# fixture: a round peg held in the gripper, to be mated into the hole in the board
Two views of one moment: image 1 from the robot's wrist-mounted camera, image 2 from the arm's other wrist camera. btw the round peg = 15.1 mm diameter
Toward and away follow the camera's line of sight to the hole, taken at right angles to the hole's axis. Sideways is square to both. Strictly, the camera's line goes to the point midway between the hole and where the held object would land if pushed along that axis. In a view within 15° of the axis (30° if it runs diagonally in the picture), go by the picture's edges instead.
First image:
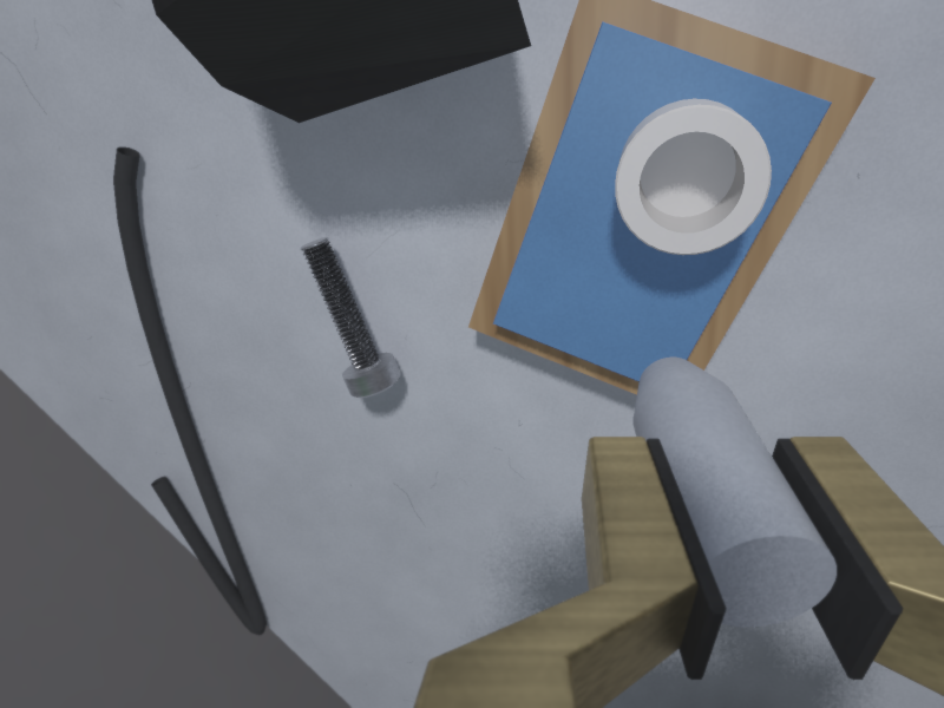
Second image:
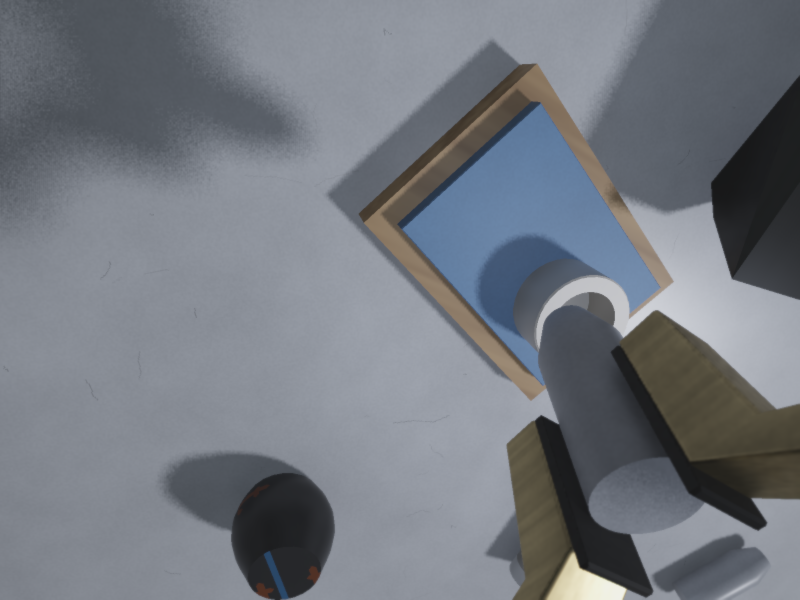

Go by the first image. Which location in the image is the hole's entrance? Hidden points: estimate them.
(690, 184)

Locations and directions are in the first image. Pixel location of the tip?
(667, 381)

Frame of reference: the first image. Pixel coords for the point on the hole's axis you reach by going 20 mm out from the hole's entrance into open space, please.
(698, 210)

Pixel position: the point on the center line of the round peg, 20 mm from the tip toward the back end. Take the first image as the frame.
(707, 465)

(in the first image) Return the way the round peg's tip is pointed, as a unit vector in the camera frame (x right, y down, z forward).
[0.00, -0.53, 0.85]

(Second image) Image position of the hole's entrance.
(583, 324)

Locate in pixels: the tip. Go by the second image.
(567, 325)

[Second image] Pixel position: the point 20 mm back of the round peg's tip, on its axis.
(601, 397)

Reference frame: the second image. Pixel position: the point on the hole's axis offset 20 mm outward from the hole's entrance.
(630, 362)

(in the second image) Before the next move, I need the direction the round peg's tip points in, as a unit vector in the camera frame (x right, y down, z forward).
[0.00, -0.53, 0.85]

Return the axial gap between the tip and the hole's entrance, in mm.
27.4

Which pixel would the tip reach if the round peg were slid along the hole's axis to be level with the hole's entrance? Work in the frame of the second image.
(509, 276)

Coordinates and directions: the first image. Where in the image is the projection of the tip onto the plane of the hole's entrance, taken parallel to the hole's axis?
(664, 316)

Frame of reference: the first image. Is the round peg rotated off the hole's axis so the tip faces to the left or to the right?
left

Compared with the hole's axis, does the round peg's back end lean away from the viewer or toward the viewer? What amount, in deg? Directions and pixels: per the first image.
9.1 degrees away

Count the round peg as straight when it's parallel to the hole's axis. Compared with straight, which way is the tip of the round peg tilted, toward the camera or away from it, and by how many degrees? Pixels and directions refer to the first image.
Toward the camera, 9.1°

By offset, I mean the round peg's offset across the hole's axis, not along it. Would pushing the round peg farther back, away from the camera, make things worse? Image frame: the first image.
Yes

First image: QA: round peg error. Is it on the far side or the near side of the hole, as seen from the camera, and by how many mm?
Far side, 24.8 mm

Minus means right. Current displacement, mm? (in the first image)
7.9 mm

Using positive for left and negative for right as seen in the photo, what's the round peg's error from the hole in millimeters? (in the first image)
+7.9 mm

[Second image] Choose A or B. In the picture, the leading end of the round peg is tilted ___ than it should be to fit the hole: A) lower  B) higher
B

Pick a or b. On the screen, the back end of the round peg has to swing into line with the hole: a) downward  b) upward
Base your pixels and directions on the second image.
b
